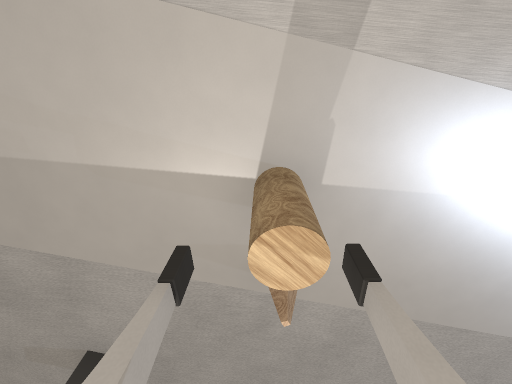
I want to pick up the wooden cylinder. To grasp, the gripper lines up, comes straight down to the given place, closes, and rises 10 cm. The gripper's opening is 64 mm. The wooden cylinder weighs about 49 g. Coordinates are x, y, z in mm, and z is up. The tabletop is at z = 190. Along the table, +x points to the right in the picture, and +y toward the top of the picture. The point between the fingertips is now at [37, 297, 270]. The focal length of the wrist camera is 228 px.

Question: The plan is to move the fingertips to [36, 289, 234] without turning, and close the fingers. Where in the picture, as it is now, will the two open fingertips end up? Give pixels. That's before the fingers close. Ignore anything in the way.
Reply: [209, 226] and [319, 224]

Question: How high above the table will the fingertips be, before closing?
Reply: 44 mm

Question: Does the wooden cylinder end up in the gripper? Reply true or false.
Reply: true
